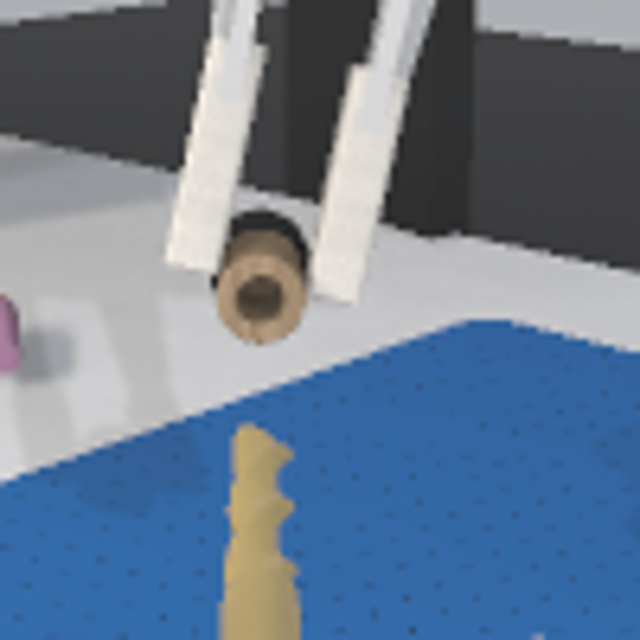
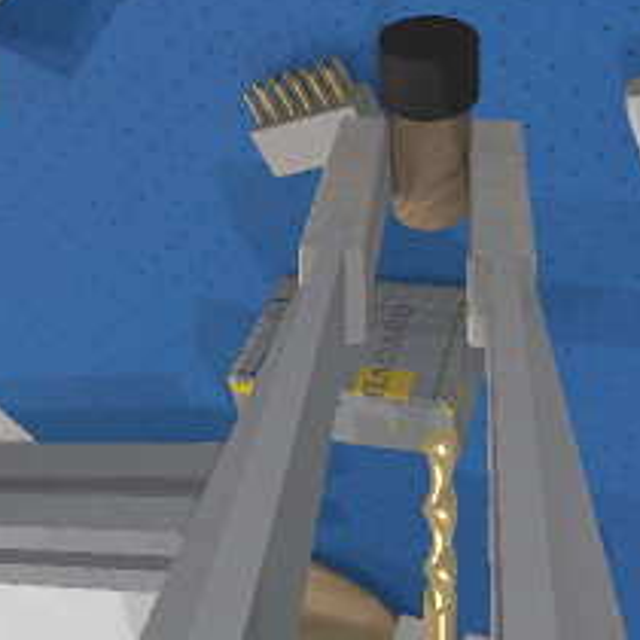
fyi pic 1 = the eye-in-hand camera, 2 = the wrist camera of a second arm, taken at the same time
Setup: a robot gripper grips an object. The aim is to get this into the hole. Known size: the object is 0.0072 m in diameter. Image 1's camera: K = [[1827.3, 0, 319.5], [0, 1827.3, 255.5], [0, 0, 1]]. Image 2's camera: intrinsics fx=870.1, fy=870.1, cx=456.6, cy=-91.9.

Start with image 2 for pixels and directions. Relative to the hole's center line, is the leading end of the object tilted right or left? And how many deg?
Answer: right, 0.4°
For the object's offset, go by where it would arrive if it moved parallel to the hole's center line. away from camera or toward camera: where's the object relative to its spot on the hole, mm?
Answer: away from camera, 4 mm
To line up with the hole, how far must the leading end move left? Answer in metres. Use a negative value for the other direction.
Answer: +0.001
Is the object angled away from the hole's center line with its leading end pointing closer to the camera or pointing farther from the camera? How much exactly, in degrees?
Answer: closer, 0.7°
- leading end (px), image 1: (262, 445)
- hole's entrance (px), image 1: (261, 301)
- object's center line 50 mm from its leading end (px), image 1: (260, 611)
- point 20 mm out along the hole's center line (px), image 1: (261, 332)
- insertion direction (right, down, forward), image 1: [-0.04, -0.20, 0.98]
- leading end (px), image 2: (439, 436)
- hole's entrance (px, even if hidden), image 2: (431, 206)
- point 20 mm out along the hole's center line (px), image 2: (432, 297)
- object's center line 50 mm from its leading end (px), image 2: (440, 604)
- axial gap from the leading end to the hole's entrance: 0.059 m
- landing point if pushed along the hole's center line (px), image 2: (436, 190)
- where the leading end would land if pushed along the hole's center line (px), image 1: (260, 329)
